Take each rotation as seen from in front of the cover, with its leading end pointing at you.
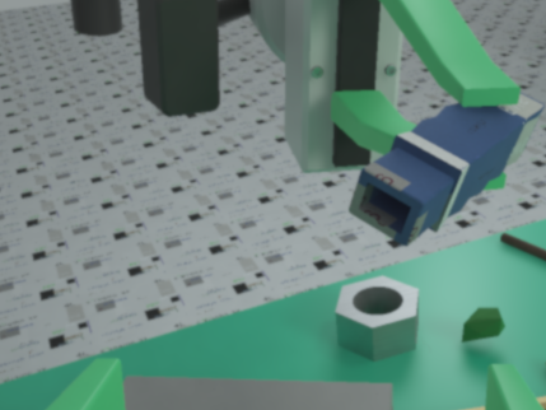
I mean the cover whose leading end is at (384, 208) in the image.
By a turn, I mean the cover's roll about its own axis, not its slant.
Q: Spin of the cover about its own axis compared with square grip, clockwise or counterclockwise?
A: clockwise

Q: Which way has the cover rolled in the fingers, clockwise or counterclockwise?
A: clockwise
